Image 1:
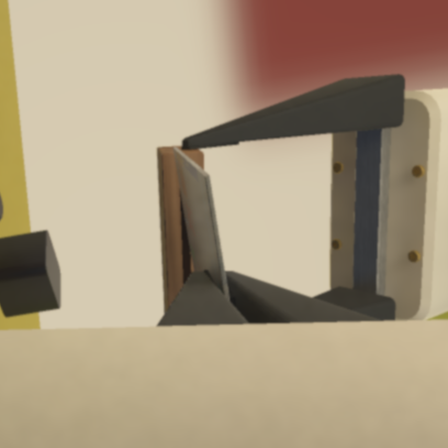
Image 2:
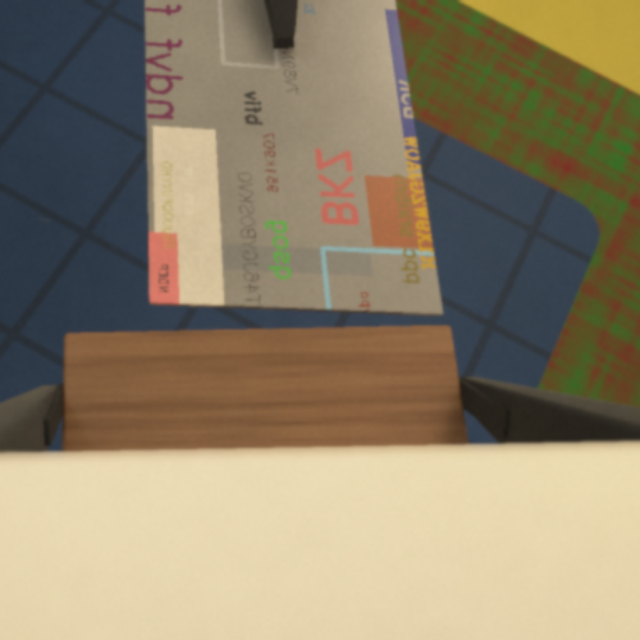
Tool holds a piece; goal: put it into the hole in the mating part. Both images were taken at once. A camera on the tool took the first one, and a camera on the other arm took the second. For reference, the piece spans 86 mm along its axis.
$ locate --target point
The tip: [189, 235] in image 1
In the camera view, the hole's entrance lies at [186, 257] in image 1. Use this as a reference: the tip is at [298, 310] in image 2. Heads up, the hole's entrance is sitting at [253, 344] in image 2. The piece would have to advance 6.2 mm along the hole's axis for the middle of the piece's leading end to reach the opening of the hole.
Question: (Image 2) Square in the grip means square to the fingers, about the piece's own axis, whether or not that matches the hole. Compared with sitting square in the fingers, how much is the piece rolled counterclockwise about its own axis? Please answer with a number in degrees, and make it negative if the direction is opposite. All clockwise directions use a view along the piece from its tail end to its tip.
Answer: 9.4

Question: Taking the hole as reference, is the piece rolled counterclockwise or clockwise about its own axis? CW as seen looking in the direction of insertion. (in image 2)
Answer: Counterclockwise

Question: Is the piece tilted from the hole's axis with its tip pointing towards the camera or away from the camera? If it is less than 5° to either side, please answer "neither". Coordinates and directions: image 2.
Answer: neither

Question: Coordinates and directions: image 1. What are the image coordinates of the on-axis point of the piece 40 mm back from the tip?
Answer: [203, 265]

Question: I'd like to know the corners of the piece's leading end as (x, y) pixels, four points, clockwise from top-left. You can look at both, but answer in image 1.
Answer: [173, 151], [176, 151], [204, 313], [201, 314]

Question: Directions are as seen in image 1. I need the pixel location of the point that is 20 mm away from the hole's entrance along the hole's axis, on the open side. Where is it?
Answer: [192, 272]

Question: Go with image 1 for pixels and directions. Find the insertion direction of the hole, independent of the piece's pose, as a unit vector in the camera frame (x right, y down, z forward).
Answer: [0.00, -0.24, 0.97]

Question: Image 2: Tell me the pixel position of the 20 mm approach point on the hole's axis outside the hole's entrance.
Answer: [247, 246]

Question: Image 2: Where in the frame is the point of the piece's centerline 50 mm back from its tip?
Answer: [279, 86]

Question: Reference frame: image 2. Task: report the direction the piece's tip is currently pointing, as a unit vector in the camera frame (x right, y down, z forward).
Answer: [0.01, 0.94, -0.35]

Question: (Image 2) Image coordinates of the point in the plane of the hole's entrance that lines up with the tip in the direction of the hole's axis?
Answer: [301, 341]

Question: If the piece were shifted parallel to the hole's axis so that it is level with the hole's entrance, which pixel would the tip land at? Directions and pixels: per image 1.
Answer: [187, 231]
